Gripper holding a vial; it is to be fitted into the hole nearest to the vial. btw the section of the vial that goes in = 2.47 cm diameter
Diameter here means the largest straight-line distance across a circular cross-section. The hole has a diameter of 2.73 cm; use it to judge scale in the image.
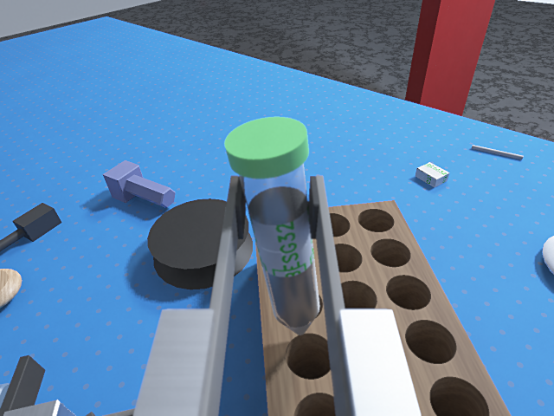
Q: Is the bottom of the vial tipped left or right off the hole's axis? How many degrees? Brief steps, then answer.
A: Bottom at (300, 330)
50 mm back along its center line: (289, 271)
If it were straight, that would be at (299, 271)
The difference has a component of 9.4 px left
At about 2.1 px/mm, that's 9.4 / 2.1 = 4.5 mm
Its top leans asin(4.5 / 50) = 5° that way, so its bottom points right
So: Right, 5 degrees

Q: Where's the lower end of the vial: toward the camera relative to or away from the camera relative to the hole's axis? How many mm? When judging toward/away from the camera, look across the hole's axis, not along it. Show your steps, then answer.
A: Bottom at (300, 330), hole at (309, 355)
Gap along the axis ≈ 8.1 mm
Pushed straight in, it lands at (300, 338)
Its miss has a component of 16.8 px away from the camera
Scale that way ≈ 1.64 px/mm
Offset = 16.8 / 1.64 = 10.2 mm
So: Away, 10.2 mm

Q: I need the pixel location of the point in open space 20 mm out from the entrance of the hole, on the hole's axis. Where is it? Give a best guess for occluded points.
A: (310, 335)

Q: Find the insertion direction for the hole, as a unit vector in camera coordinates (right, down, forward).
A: [0.05, 0.77, 0.64]

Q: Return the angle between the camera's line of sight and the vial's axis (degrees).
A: 33 degrees

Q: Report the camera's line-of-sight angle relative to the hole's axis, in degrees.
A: 29 degrees
